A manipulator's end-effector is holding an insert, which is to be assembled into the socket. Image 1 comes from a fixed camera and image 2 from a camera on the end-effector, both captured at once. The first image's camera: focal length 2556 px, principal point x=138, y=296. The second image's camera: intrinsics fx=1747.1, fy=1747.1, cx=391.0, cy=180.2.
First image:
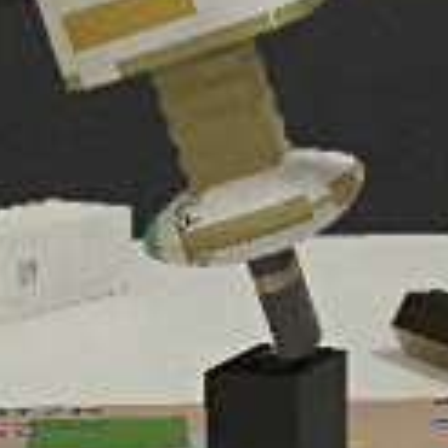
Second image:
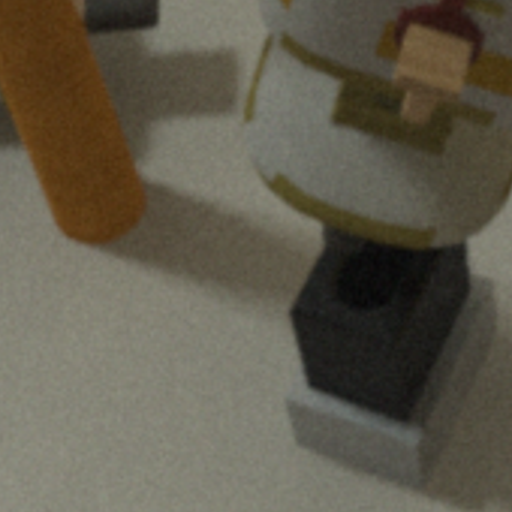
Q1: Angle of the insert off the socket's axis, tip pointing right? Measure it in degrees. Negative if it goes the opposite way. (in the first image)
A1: 18
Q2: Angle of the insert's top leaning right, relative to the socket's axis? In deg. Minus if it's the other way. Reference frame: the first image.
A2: -18
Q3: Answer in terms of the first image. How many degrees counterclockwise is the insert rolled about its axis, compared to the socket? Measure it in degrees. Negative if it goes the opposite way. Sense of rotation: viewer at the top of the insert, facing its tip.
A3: 12
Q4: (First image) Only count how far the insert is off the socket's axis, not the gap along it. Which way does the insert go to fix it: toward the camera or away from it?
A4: Away from the camera, 4.3 mm.
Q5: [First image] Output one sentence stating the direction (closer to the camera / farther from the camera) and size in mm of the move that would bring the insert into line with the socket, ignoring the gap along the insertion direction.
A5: Move it 4.3 mm farther from the camera.
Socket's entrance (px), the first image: x=277, y=358
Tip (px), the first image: x=301, y=347
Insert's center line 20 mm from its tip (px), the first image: x=252, y=201
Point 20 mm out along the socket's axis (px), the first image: x=275, y=207
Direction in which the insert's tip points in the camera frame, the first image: [0.32, 0.93, 0.16]
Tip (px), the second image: x=349, y=213
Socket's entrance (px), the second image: x=377, y=257
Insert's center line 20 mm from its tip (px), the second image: x=390, y=107
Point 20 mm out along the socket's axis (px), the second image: x=360, y=151
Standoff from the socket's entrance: 2.3 mm
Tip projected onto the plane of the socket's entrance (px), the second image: x=351, y=224
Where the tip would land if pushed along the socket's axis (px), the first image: x=302, y=364
